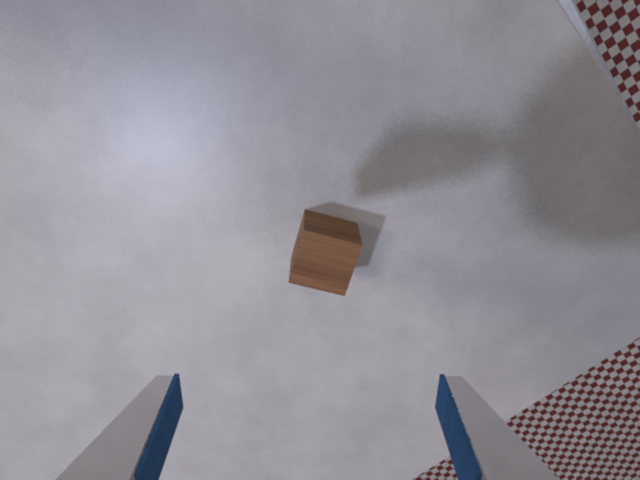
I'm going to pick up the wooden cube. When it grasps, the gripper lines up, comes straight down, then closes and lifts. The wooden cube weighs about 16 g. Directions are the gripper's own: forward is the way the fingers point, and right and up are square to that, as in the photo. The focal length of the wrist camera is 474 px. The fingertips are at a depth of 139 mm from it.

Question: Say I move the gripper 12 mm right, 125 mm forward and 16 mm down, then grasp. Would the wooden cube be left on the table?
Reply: No
